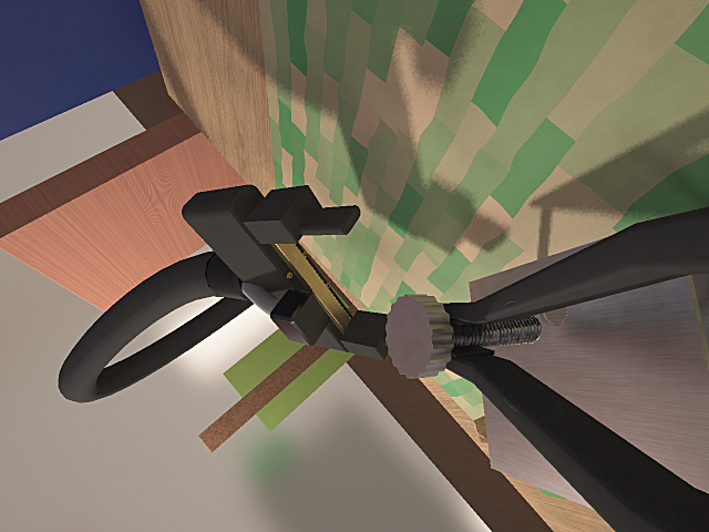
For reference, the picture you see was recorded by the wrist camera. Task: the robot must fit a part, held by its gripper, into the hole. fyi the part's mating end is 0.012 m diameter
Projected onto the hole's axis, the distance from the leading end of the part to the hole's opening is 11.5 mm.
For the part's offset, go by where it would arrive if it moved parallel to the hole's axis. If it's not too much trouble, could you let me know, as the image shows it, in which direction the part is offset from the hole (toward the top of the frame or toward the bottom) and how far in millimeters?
Toward the bottom of the frame, 8.0 mm
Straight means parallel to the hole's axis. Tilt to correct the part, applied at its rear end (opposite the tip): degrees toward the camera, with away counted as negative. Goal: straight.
-9°
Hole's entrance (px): (552,308)
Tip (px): (530,328)
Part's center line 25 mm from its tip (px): (486,331)
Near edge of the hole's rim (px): (565,307)
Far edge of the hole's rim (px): (540,309)
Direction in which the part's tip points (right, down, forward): [0.89, 0.02, 0.45]
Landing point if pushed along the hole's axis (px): (552,327)
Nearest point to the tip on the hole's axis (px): (530,309)
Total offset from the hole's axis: 8.0 mm
